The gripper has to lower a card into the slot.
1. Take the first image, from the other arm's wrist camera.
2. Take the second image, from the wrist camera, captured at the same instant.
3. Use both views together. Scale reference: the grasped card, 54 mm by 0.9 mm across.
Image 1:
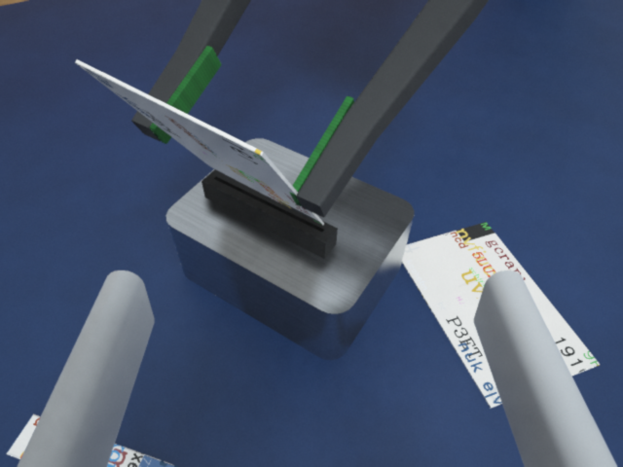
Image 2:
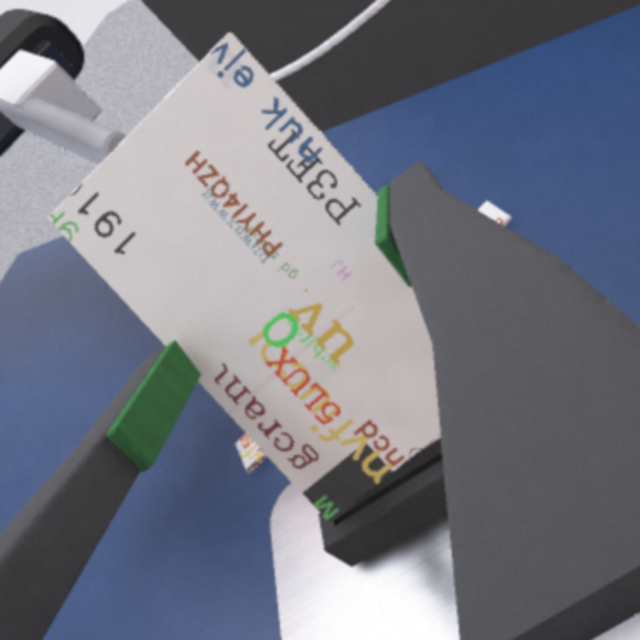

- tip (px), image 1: [265, 194]
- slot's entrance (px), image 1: [266, 203]
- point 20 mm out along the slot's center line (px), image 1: [263, 166]
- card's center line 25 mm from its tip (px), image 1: [246, 177]
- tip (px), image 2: [424, 446]
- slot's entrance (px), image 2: [438, 458]
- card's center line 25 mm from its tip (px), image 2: [342, 355]
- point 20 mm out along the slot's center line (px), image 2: [385, 412]
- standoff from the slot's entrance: 5.3 mm
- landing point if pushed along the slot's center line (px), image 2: [438, 457]
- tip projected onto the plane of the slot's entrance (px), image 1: [266, 203]
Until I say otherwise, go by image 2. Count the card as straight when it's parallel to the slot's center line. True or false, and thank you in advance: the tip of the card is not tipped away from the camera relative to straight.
True
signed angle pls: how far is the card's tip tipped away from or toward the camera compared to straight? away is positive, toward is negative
-32°
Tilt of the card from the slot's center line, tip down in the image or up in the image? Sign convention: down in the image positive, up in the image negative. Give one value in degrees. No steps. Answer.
7
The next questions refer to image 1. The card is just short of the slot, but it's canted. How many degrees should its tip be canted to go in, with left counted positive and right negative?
+14°
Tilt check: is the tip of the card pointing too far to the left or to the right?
right
